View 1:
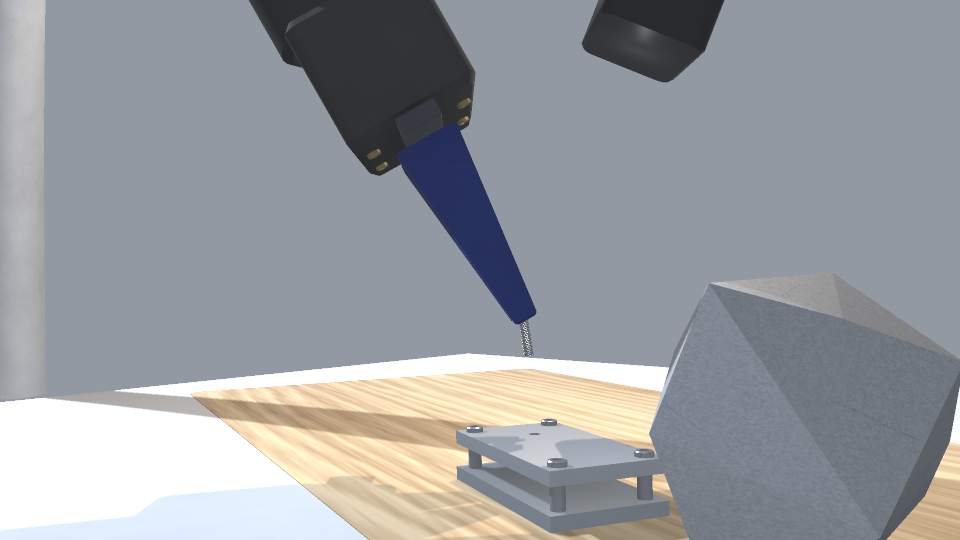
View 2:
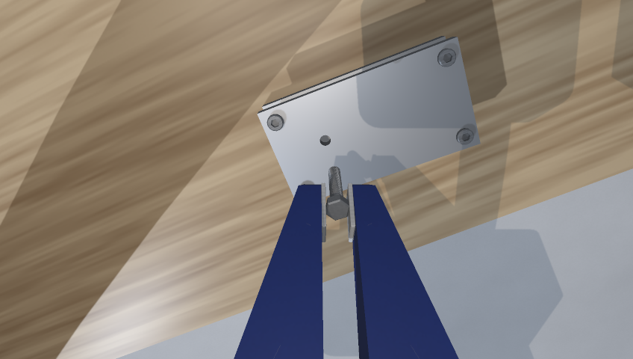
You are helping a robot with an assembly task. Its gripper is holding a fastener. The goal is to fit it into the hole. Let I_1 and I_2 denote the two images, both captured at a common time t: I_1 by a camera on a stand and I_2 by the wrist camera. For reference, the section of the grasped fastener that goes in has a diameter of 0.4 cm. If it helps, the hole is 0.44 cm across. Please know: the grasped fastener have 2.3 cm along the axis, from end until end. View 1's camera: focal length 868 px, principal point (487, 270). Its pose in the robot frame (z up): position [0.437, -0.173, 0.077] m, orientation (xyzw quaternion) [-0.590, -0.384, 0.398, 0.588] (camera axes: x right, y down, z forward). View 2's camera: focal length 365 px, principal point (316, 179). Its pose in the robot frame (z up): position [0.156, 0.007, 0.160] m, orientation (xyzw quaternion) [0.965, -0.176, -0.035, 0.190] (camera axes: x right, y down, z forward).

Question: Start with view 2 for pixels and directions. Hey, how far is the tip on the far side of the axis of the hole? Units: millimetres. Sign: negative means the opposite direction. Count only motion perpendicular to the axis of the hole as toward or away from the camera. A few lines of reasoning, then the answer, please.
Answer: View 2: tip at (334, 171), hole at (325, 140)
View 1: tip at (528, 355), hole at (534, 434)
Let g be the gap along the axis, d the offset away from view 2's camera, and s the offset to the right in view 2
s ≈ 2.1 mm
In view 2 it looks 10.2 mm out along the axis: 0.28 g + 0.96 d - 0.02 s = 10.2
In view 1 it looks 28.5 mm out along the axis: 0.98 g - 0.03 d - 0.17 s = 28.5
Solving: g = 29.5 mm, d = 2.1 mm
Answer: 2.1

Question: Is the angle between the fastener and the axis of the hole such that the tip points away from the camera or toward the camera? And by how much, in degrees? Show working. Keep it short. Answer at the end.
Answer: If it were straight, the fastener would be seen about 21° from end-on
It's seen about 29° from end-on
Its tail end leans 29 - 21 = 8° away from the camera, so its tip points toward the camera
Answer: Toward, 8 degrees
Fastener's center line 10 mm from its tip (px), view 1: (524, 328)
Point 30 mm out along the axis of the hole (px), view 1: (533, 353)
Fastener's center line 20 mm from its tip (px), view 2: (337, 205)
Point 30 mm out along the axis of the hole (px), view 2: (327, 166)
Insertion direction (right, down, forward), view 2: [0.00, -0.38, 0.93]
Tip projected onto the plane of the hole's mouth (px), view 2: (331, 144)
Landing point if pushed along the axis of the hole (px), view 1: (530, 435)
